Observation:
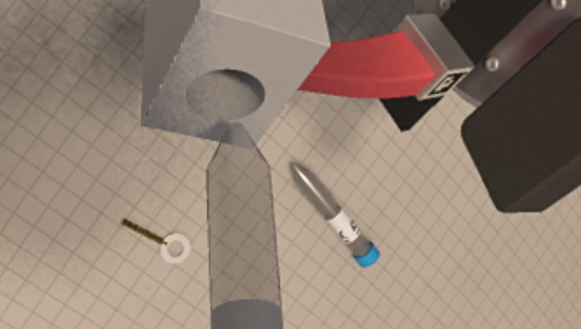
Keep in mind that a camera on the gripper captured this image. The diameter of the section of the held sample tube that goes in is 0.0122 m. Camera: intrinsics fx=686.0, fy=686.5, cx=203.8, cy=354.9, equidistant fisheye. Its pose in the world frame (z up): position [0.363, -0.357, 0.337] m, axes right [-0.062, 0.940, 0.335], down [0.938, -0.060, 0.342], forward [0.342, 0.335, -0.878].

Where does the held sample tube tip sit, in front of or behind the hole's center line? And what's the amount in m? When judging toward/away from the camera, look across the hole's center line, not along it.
Behind, 0.002 m

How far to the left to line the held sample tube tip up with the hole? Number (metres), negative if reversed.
+0.002

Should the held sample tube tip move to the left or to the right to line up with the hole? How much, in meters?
Left, 0.002 m

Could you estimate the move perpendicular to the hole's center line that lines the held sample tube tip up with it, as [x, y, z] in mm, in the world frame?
[-0.9, -2.1, 0.7]

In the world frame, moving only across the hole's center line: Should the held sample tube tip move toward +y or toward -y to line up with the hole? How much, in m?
-y, 0.002 m

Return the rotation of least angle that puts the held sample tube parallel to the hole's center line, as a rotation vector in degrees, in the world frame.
[0, 0, 0]

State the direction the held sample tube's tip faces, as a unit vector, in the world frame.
[-0.76, 0.15, -0.63]

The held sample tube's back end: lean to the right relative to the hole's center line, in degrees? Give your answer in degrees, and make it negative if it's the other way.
0
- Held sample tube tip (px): x=235, y=126
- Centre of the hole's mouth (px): x=225, y=96
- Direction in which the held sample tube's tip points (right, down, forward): [-0.02, -0.94, 0.34]
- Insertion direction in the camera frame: [-0.02, -0.94, 0.34]
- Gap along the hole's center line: 0.007 m
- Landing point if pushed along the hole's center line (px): x=233, y=101
